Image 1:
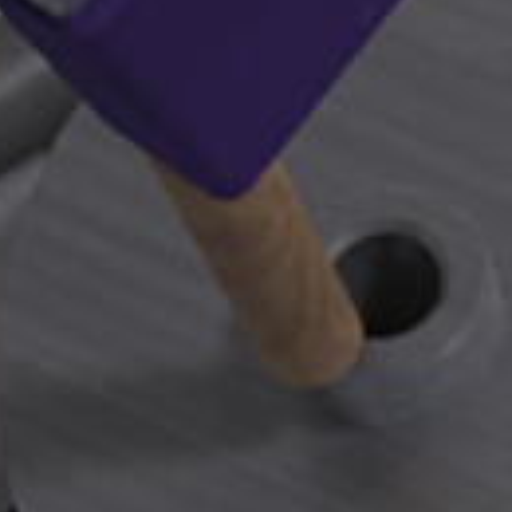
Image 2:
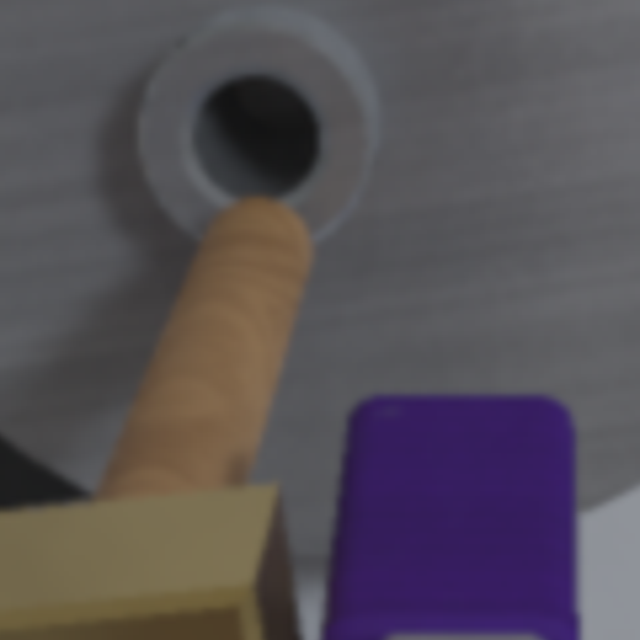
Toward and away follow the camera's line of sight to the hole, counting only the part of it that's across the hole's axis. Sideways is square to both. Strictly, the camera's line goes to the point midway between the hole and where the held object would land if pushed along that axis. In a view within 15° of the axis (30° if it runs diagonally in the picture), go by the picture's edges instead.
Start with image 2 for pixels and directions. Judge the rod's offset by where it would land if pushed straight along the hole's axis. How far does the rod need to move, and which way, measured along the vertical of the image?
5.9 mm toward the top
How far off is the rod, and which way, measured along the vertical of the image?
5.9 mm toward the bottom
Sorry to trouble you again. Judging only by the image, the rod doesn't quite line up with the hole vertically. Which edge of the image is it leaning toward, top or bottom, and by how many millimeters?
Bottom, 5.9 mm
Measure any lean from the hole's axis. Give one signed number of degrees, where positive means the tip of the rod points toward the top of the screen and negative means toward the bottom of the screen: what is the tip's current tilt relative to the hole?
2
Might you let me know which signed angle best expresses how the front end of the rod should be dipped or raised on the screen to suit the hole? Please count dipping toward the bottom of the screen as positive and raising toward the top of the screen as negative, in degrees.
+2°
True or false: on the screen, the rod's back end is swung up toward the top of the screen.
False
